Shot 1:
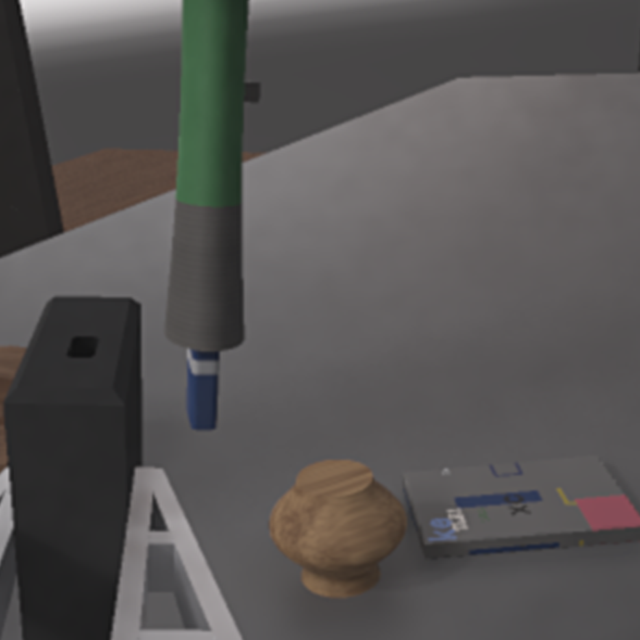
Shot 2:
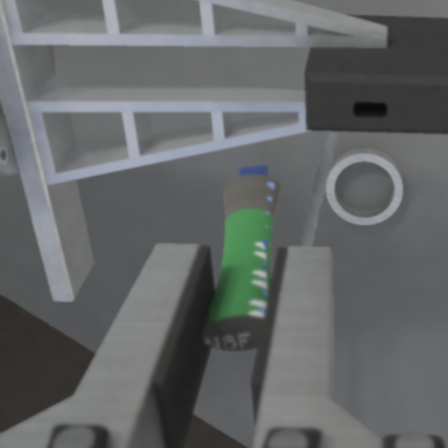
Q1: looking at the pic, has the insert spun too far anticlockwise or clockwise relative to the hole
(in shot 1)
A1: anticlockwise
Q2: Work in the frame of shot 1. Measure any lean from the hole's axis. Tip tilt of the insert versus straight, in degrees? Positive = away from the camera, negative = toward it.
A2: -5.5°
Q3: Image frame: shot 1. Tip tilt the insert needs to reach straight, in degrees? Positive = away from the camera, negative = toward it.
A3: +5.5°
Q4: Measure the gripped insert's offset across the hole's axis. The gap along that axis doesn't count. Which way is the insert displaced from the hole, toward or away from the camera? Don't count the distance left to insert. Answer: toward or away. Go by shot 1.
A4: toward
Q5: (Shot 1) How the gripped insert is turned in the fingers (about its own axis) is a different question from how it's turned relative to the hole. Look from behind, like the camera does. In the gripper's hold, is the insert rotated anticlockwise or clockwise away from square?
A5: It's rotated anticlockwise by 5.4 degrees.
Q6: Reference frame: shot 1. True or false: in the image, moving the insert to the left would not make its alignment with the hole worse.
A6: True
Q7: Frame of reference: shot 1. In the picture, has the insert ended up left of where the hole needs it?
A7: No
